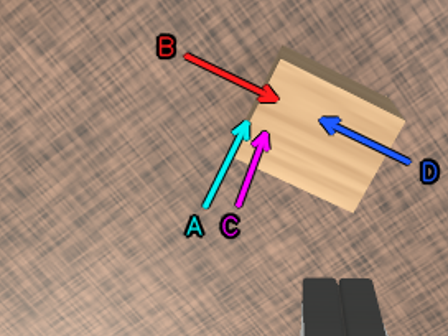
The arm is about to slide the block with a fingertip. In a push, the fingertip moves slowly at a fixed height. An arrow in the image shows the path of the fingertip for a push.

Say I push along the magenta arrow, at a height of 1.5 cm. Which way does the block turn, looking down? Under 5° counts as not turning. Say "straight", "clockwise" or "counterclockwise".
clockwise
